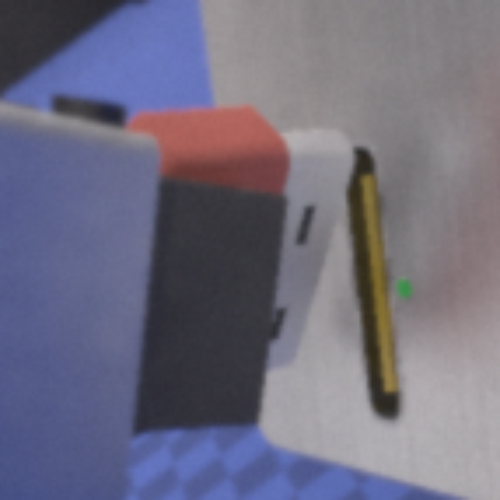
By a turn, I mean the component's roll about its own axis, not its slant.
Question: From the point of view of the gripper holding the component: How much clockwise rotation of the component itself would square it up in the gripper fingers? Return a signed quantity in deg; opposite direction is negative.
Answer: -30
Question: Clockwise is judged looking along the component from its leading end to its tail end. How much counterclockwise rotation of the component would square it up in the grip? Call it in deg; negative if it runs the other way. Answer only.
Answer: -30
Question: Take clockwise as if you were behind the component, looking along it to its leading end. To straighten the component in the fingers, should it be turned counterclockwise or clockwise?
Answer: counterclockwise
